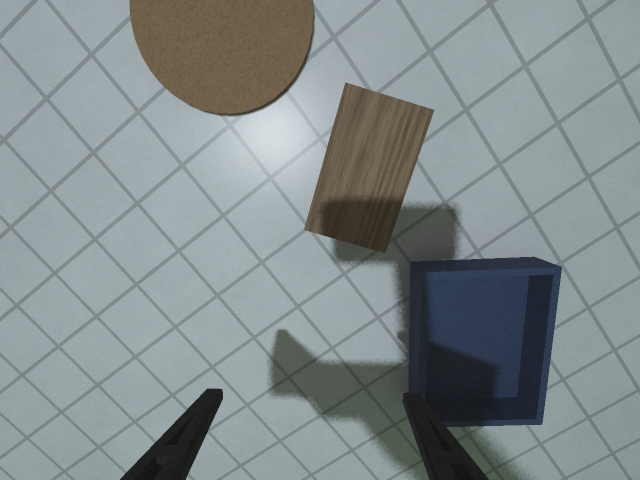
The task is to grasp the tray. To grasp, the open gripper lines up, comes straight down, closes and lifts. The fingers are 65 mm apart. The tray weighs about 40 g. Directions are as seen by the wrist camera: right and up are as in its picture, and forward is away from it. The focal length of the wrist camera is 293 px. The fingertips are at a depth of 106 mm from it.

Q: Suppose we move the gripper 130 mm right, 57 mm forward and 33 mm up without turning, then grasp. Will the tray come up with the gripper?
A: Yes

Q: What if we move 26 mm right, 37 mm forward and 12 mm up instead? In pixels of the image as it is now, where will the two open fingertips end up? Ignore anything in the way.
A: [301, 329] and [435, 332]
